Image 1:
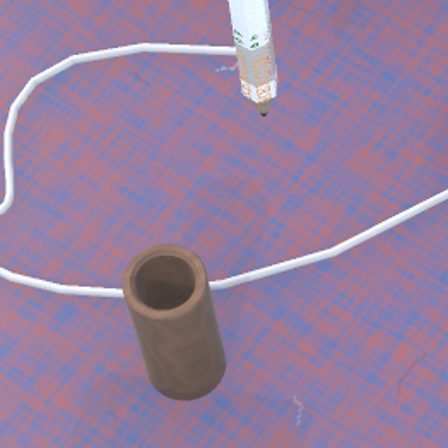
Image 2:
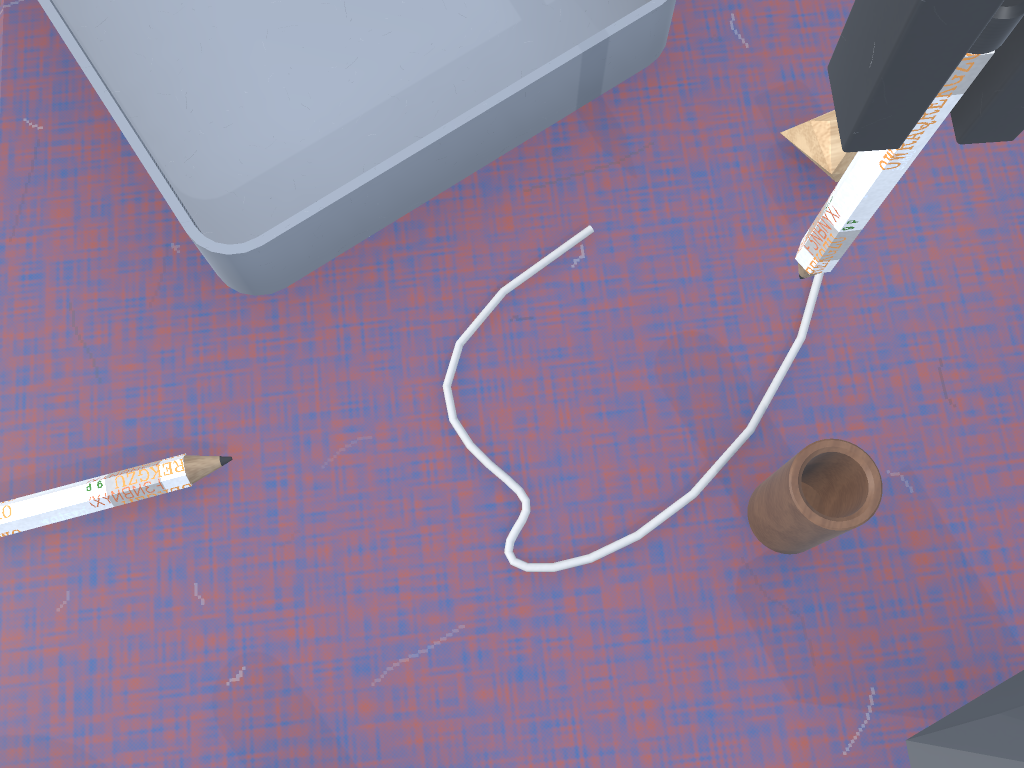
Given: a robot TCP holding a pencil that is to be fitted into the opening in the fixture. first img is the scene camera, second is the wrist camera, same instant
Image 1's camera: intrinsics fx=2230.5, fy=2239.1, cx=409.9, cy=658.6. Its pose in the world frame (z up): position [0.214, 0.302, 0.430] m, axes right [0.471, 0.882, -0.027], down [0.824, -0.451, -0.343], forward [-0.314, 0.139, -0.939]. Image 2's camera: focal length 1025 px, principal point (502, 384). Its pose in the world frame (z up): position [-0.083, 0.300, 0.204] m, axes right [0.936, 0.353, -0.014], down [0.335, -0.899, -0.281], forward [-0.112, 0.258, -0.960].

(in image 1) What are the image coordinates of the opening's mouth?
(164, 280)
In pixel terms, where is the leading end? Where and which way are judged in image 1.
(264, 115)
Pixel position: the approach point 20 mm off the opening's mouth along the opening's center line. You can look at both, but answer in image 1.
(152, 233)
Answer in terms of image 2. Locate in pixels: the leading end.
(801, 277)
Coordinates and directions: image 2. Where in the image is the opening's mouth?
(836, 483)
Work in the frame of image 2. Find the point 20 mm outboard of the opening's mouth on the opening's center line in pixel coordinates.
(868, 463)
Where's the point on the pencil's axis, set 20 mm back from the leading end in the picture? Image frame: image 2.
(830, 235)
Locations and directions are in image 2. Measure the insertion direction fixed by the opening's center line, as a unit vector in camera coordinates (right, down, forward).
[0.01, 0.28, 0.96]
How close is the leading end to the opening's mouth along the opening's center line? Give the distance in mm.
10.4 mm
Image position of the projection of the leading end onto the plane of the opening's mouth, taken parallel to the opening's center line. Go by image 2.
(788, 295)
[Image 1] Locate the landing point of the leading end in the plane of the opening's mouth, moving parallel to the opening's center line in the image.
(268, 141)
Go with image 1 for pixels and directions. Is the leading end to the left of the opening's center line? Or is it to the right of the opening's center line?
Right
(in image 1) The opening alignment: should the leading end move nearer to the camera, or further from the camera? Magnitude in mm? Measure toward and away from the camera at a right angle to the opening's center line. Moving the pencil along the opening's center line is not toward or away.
Nearer, 29.9 mm
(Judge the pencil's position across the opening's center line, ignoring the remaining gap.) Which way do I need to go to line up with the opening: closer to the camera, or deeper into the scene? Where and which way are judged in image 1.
Closer to the camera.
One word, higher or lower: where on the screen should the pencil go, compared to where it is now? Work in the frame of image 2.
lower
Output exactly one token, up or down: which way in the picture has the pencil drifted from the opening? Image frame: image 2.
up
